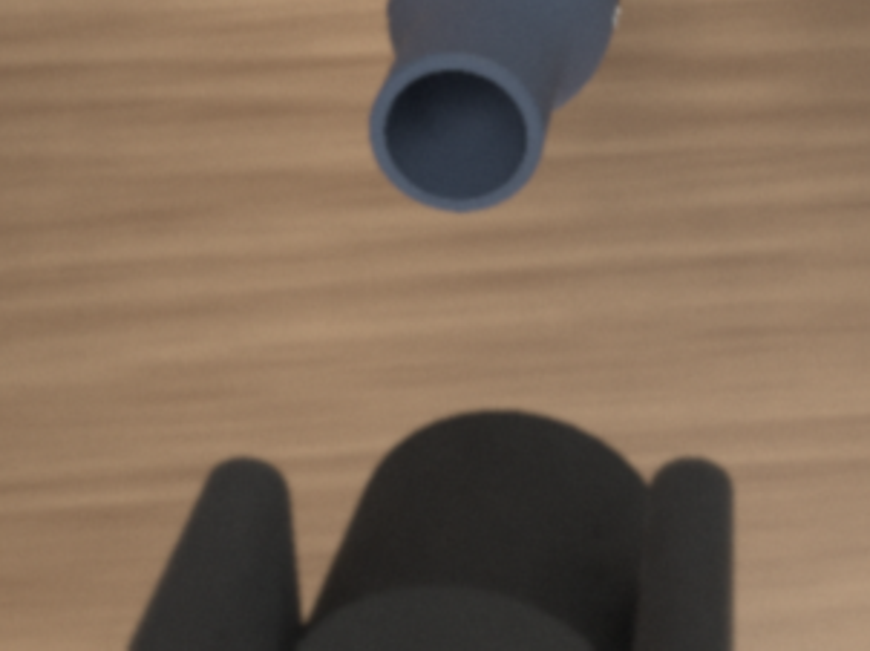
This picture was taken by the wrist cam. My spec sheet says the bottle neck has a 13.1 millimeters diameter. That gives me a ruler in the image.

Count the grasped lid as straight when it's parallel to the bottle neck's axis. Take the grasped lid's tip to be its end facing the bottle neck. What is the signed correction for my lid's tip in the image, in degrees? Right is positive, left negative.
-3.6°

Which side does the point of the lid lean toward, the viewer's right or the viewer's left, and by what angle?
The viewer's right, 3.6°

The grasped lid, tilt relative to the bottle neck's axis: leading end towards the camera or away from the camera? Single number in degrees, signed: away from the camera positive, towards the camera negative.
-1.9

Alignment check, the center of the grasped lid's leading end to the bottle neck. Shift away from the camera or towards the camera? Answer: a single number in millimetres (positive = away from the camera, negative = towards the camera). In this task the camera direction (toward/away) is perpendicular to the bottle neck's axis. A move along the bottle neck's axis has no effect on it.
-8.3

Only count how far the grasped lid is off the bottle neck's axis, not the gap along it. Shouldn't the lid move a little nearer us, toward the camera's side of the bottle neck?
Yes

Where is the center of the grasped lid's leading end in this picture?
[513, 540]

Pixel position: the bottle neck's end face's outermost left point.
[369, 113]

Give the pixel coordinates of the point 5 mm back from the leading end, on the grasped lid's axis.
[496, 598]

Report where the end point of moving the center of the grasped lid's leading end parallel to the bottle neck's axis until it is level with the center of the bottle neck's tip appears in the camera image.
[566, 265]

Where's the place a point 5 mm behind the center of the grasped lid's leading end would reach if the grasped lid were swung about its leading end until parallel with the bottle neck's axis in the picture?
[503, 597]
